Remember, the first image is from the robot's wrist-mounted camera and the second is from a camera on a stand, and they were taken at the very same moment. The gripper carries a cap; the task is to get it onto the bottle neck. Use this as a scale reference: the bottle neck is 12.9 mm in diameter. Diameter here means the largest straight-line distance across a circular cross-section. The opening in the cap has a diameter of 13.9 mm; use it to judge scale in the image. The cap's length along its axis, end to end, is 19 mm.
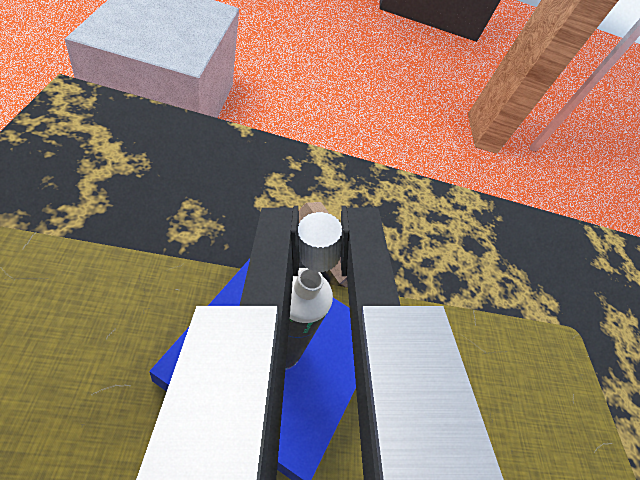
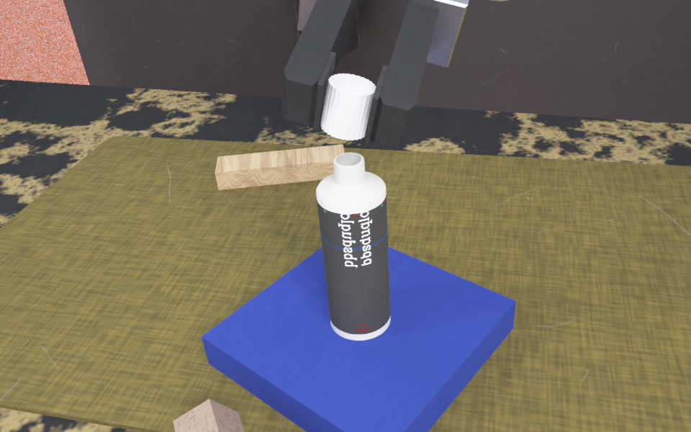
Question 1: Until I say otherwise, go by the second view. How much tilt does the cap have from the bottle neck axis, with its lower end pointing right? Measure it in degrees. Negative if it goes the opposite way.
-14
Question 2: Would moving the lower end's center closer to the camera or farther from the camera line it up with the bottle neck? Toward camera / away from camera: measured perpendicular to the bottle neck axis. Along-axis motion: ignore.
farther
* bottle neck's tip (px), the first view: (310, 278)
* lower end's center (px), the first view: (319, 254)
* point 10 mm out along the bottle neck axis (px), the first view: (316, 267)
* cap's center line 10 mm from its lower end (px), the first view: (319, 241)
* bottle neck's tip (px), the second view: (348, 159)
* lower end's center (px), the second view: (343, 128)
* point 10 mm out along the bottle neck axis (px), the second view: (347, 137)
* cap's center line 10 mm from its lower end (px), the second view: (348, 105)
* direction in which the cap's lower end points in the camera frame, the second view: [-0.19, 0.79, 0.58]
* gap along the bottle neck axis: 16 mm
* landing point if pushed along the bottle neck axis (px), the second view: (346, 163)
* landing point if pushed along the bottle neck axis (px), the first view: (311, 272)
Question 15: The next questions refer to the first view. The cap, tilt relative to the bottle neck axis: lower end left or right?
right
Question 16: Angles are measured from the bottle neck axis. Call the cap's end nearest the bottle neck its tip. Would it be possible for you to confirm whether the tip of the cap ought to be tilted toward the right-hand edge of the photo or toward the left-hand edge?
It ought to be tilted toward the left-hand edge.
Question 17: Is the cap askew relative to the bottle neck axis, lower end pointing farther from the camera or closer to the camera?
farther
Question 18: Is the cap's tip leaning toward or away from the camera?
It's leaning away from the camera.
